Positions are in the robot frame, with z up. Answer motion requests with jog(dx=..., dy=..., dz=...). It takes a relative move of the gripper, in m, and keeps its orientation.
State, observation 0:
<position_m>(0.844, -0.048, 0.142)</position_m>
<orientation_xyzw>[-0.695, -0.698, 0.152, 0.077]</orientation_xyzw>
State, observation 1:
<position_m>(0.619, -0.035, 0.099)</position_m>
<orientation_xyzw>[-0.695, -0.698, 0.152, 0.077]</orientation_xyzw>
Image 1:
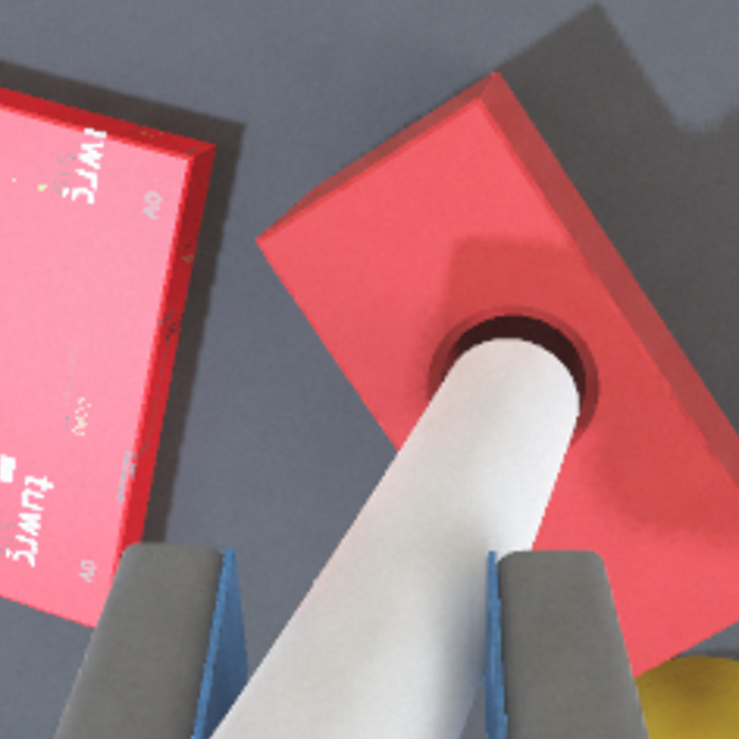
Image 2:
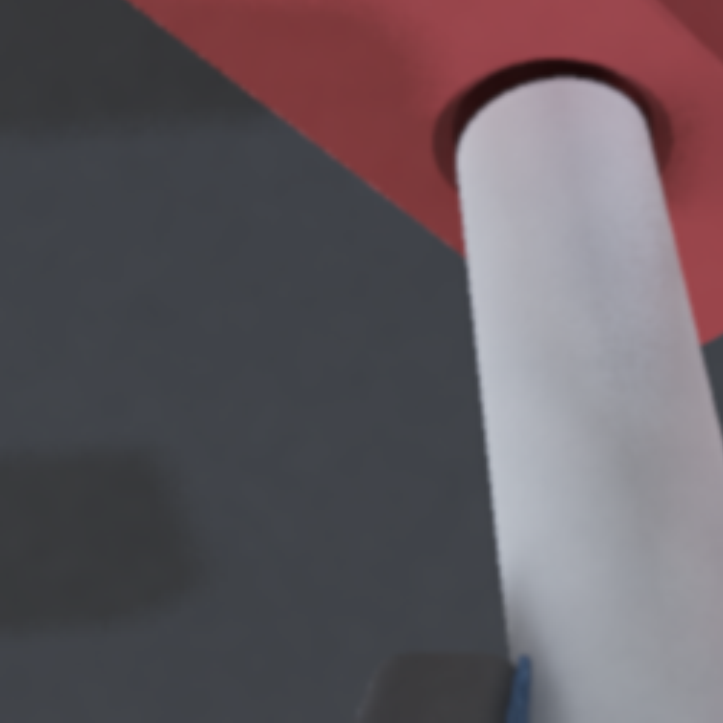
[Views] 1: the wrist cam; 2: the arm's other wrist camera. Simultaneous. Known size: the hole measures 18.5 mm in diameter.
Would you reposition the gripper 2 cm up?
jog(dx=0.000, dy=0.000, dz=0.020)

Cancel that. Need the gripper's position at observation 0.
(0.844, -0.048, 0.142)
